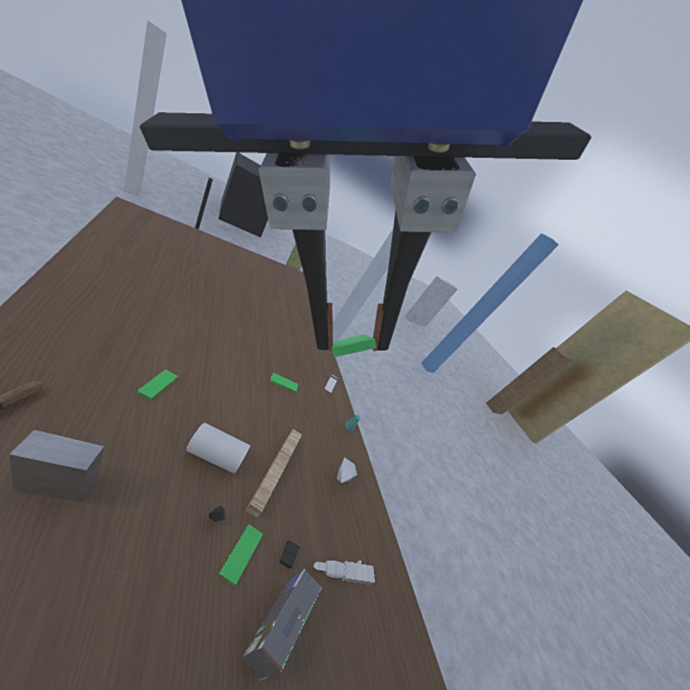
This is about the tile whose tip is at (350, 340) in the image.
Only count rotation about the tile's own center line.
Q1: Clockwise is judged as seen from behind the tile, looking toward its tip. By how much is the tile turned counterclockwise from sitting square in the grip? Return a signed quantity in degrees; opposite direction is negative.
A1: +14
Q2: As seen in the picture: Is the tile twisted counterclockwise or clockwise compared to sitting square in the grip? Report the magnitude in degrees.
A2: 14 degrees counterclockwise
